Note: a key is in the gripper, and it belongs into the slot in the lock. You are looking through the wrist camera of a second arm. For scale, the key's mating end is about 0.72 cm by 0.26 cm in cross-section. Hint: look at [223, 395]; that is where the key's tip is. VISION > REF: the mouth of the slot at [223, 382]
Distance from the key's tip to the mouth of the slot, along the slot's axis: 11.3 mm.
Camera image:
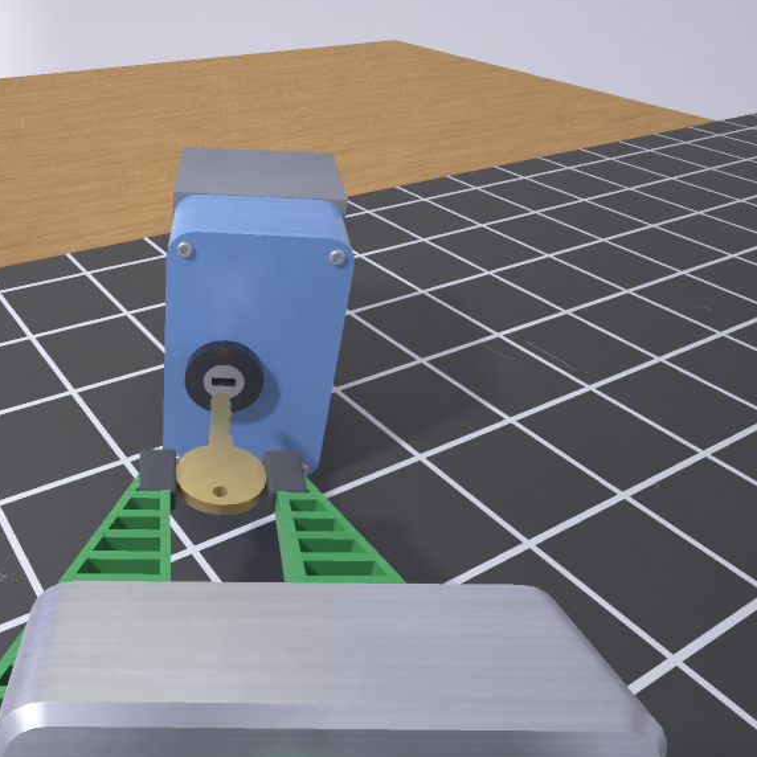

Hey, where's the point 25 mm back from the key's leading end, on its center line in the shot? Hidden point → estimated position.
[221, 446]

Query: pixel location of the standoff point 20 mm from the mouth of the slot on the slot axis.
[222, 419]

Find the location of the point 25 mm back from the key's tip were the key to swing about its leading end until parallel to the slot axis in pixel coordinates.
[221, 447]

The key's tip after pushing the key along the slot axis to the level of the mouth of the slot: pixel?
[224, 375]

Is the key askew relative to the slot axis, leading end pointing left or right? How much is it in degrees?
0 degrees

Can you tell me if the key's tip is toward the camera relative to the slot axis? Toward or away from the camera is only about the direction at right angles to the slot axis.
Yes

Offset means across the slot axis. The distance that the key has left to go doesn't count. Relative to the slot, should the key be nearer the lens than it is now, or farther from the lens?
Farther

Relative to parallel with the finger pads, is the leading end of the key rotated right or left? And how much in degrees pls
5 degrees right
